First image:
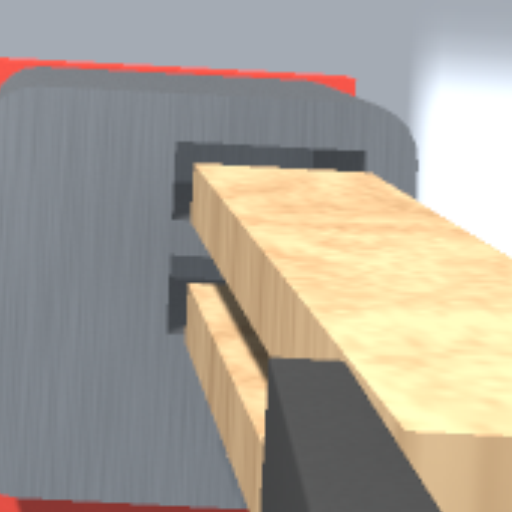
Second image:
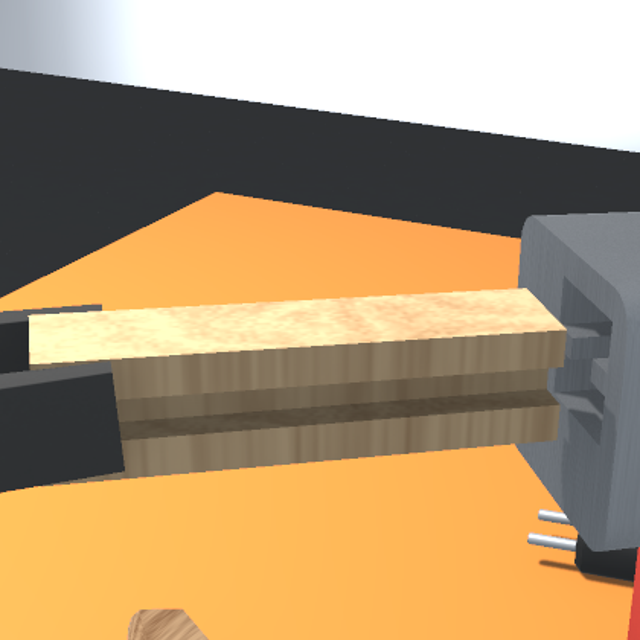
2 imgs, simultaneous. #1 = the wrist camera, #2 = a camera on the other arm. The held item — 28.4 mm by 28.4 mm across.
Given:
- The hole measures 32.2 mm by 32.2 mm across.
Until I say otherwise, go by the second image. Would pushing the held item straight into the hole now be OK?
Yes. It's lined up and straight, so guide it straight in.
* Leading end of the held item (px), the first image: (278, 257)
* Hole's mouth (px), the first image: (266, 242)
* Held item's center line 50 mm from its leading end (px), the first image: (356, 351)
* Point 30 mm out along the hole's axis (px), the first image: (303, 286)
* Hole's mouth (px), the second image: (581, 359)
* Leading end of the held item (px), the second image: (541, 362)
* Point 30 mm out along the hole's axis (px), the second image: (464, 367)
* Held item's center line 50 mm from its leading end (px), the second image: (339, 377)
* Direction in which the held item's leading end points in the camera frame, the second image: [0.95, -0.08, 0.29]
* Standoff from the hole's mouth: 10.4 mm
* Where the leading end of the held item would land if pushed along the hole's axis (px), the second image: (581, 359)
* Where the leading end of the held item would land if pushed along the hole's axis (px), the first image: (266, 243)
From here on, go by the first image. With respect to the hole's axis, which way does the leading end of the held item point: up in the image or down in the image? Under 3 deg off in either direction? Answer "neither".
neither
